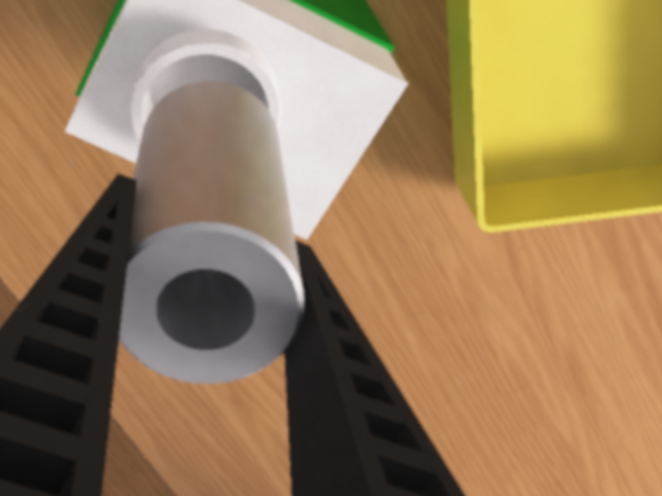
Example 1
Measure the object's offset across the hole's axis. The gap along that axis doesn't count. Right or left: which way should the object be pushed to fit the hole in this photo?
It should be pushed to the left.
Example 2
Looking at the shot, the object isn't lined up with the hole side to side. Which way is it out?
Right
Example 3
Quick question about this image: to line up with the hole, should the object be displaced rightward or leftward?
It should be displaced leftward.
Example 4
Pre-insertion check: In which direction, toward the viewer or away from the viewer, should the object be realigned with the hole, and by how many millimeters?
Away from the viewer, 1.9 mm
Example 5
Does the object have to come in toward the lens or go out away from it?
out
